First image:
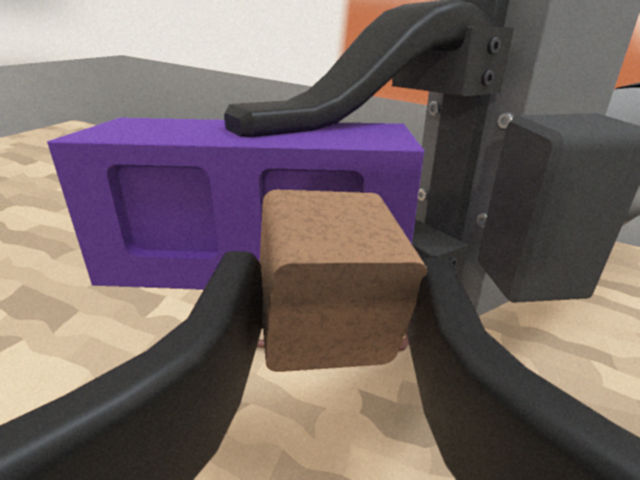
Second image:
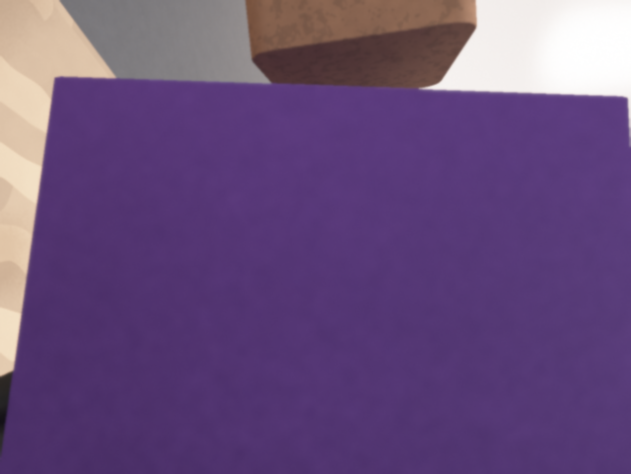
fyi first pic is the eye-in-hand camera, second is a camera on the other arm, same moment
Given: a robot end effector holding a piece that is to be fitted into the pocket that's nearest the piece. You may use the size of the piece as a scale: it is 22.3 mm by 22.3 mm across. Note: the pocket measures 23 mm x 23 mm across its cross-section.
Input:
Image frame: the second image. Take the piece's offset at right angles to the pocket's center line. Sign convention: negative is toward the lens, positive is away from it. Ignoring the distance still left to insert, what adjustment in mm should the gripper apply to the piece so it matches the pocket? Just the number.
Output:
2.3
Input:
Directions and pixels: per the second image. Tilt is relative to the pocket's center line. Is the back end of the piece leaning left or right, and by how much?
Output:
Left, 7°
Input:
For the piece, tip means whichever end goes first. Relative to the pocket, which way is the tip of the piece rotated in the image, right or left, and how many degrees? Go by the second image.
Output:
Right, 7 degrees
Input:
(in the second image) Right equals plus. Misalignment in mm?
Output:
0.9 mm
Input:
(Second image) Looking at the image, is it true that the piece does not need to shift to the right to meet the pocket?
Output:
Yes
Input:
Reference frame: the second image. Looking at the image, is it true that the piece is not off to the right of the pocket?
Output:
No
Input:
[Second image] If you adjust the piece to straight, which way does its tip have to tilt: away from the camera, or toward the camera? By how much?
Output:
Toward the camera, 14 degrees
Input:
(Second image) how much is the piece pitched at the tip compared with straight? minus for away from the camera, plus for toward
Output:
-14°
